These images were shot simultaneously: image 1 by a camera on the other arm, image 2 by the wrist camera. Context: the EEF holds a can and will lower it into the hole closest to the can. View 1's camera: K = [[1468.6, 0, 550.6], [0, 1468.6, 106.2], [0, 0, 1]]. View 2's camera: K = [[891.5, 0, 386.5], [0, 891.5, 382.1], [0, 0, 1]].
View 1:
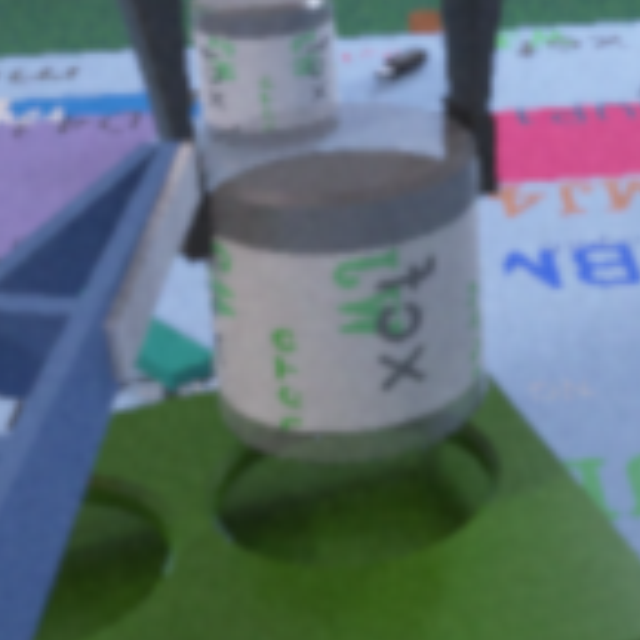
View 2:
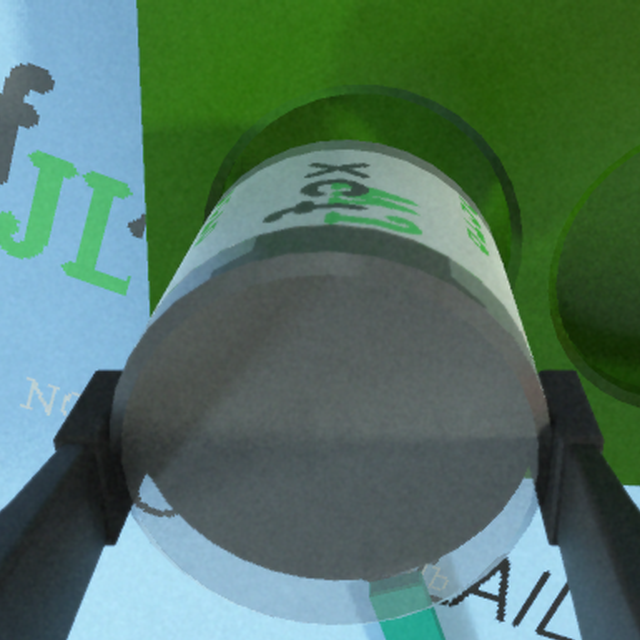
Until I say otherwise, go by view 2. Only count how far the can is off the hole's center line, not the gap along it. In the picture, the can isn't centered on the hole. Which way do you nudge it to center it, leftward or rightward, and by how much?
Rightward, 2.1 mm
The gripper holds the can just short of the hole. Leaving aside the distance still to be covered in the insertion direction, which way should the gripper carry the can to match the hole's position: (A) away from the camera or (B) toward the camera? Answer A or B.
B
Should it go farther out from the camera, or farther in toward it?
Farther in toward the camera, 2.0 mm.
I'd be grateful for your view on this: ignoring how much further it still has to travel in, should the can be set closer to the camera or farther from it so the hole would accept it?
closer
